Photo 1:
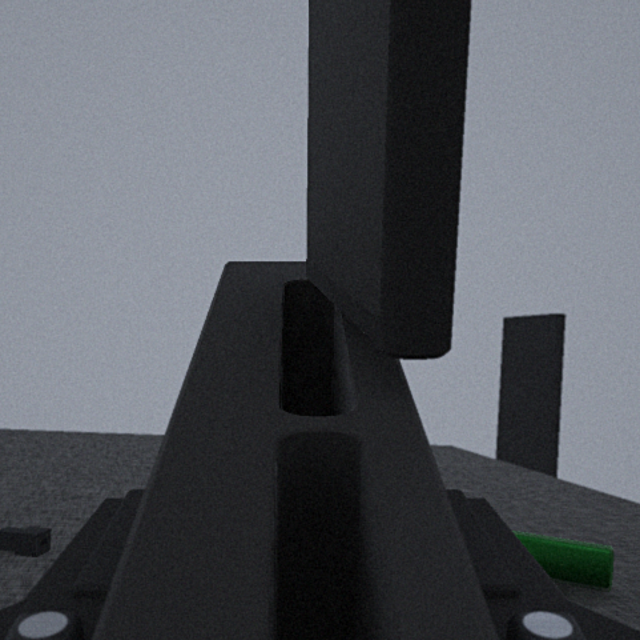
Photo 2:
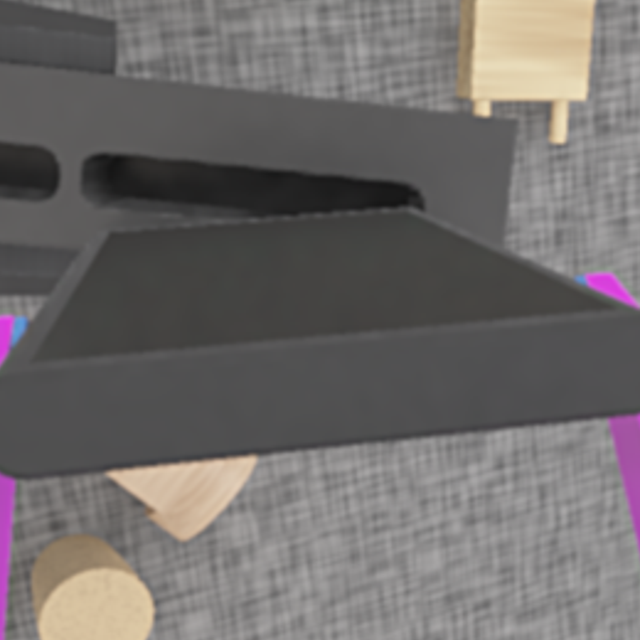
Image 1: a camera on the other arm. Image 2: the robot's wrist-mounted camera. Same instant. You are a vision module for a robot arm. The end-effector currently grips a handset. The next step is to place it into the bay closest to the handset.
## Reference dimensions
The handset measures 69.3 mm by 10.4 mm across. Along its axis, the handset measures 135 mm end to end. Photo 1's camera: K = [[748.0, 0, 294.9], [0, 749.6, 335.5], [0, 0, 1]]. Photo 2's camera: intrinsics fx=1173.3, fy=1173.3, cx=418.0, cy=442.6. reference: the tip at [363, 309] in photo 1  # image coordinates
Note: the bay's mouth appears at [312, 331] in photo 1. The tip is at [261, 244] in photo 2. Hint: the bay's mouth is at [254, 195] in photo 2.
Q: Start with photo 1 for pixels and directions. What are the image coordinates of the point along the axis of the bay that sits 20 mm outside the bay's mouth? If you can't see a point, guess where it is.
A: [313, 222]
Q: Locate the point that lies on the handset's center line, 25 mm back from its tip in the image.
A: [367, 170]
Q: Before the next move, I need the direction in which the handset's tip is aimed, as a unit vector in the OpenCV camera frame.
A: [-0.01, 0.97, 0.25]
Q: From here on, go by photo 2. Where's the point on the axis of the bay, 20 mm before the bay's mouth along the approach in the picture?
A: [250, 201]
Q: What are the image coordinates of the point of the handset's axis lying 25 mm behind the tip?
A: [270, 259]
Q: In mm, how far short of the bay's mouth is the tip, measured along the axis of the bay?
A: 3.4 mm
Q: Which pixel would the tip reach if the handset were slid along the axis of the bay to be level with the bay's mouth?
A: [262, 242]
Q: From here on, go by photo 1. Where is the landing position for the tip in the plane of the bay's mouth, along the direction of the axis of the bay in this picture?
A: [362, 327]
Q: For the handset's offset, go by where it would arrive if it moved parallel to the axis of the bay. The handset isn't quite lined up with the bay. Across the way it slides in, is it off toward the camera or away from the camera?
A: away
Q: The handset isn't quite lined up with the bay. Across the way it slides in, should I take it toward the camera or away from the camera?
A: toward
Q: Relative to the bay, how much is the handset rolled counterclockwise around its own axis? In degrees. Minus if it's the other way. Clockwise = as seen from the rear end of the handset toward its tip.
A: 9
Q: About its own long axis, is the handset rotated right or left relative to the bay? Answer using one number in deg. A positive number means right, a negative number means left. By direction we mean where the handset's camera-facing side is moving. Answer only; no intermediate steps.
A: 9
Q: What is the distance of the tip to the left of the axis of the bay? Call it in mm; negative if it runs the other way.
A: -9.2
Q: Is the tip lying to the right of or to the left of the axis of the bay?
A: right
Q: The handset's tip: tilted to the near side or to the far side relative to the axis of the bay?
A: near side
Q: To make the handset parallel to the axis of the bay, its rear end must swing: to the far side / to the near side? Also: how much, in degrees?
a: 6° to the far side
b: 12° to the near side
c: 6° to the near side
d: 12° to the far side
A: c
